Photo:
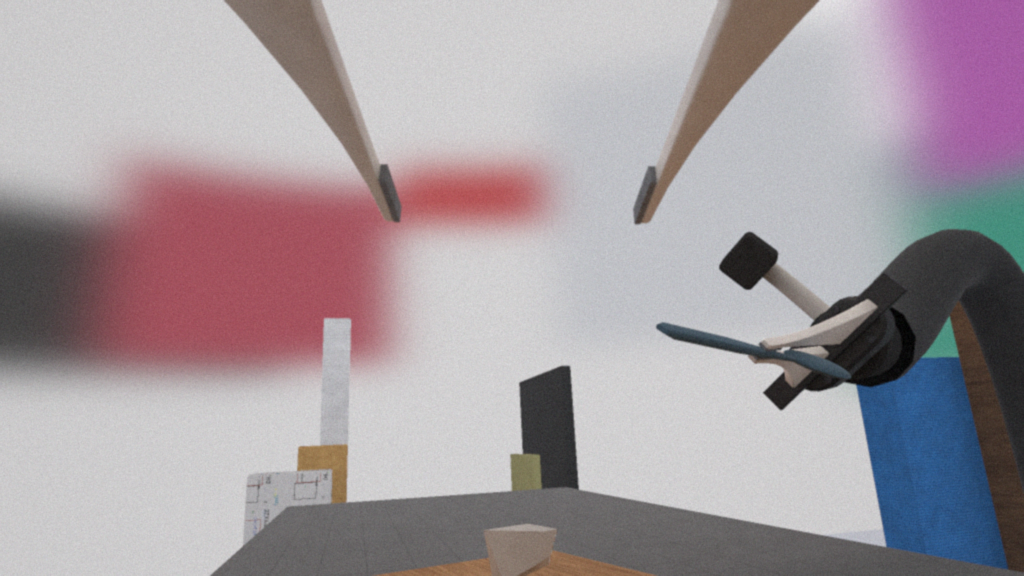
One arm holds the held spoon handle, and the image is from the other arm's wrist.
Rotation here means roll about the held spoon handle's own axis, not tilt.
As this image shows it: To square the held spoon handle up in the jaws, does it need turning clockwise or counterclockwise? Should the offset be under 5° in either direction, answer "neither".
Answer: Clockwise
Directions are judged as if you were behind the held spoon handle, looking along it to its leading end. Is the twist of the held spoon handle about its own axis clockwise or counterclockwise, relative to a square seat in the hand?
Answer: Clockwise
